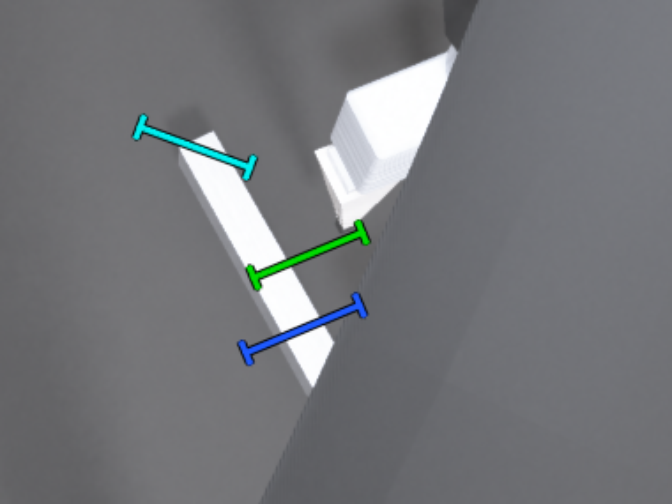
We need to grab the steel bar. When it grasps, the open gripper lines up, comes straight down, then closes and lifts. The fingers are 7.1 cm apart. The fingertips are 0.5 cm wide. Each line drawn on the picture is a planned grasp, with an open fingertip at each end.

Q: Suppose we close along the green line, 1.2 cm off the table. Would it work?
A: No.
